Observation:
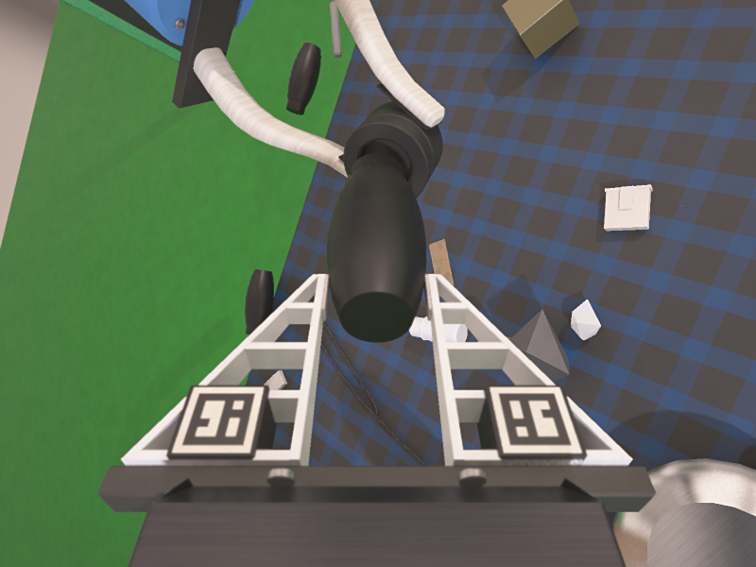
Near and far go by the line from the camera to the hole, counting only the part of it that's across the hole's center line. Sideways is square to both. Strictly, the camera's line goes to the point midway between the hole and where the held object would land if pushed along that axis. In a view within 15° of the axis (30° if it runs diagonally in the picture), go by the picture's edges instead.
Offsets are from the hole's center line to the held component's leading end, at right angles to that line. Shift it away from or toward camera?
Toward

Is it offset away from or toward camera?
Away

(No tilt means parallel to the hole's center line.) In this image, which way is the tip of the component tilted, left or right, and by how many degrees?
Left, 17 degrees

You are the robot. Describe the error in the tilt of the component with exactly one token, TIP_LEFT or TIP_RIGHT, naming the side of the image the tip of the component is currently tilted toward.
TIP_LEFT

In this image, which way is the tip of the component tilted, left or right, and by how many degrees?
Left, 17 degrees
